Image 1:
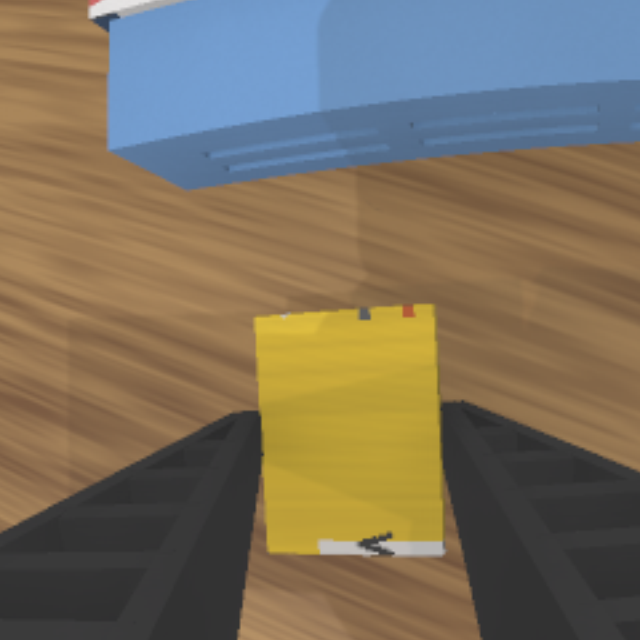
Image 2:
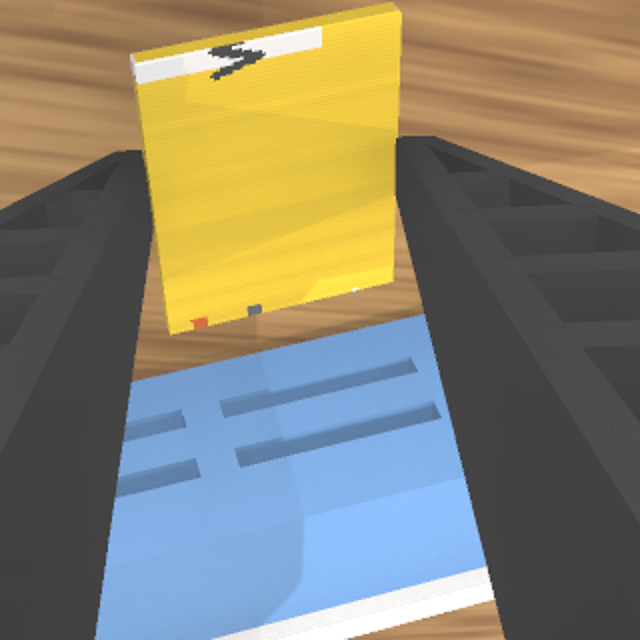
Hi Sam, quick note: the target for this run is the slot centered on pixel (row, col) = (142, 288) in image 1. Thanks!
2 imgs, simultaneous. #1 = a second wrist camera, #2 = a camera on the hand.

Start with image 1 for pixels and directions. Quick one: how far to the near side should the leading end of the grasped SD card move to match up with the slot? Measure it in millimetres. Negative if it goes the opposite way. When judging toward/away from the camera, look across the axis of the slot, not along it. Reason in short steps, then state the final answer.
Image 1: leading end at (343, 310), slot at (288, 142)
Image 2: leading end at (280, 302), slot at (338, 433)
Let g be the gap along the axis, d the offset away from image 1's camera, and s the offset to the right in image 1
s ≈ 6.1 mm
In image 1 it looks 21.9 mm out along the axis: 0.95 g + 0.32 d - 0.01 s = 21.9
In image 2 it looks 13.0 mm out along the axis: 0.61 g + 0.79 d - 0.04 s = 13.0
Solving: g = 23.6 mm, d = -1.5 mm
Answer: -1.5
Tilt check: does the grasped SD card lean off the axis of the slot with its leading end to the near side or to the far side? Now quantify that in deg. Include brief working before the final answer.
If it were straight, the grasped SD card would be seen about 83° from end-on
It's seen about 85° from end-on
Its back end leans 85 - 83 = 2° to the far side, so its leading end points to the near side
Answer: near side, 2°
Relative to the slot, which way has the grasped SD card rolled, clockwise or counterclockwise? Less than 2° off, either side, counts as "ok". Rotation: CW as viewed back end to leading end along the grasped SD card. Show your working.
Across its leading end, its midline runs from (257, 316) to (434, 303)
Matched to the slot, that would run from (256, 316) to (434, 303)
So it's rolled about 1° counterclockwise
Answer: ok
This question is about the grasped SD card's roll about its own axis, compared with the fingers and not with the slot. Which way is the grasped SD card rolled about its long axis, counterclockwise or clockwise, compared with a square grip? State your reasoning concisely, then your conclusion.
Across its leading end, its midline runs from (257, 316) to (434, 303)
Square in the fingers, that would run from (251, 315) to (435, 305)
So it's rolled about 16° counterclockwise
Answer: counterclockwise
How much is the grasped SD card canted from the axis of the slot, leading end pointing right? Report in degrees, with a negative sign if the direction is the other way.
0
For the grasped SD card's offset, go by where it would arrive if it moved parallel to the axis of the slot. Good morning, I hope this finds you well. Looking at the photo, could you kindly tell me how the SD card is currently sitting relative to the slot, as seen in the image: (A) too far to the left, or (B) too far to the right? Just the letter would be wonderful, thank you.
B
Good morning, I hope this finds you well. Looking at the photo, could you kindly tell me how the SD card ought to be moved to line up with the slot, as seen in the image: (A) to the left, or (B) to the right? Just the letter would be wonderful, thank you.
A
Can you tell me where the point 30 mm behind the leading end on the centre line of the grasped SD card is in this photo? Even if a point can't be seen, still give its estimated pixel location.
(354, 538)
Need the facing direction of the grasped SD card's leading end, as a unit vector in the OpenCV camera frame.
[-0.05, -1.00, -0.06]
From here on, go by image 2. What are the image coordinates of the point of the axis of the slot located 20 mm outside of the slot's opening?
(338, 314)
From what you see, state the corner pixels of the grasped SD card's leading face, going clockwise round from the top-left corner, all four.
(165, 322), (385, 270), (392, 282), (170, 336)
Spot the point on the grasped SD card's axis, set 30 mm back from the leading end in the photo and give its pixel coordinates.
(267, 51)
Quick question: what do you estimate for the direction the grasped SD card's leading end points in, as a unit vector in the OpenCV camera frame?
[0.08, 0.80, 0.59]
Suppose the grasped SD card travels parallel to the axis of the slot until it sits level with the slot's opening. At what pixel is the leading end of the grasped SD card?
(286, 445)
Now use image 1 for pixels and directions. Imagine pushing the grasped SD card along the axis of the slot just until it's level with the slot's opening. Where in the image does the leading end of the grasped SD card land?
(333, 136)
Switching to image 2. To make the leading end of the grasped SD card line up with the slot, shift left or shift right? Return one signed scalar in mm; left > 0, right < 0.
-6.1
